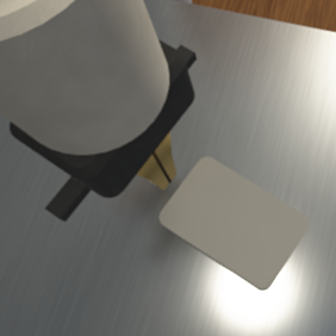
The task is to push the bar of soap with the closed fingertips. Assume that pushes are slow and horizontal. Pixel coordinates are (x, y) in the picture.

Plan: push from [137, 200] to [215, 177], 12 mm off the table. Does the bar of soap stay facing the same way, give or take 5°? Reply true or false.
false
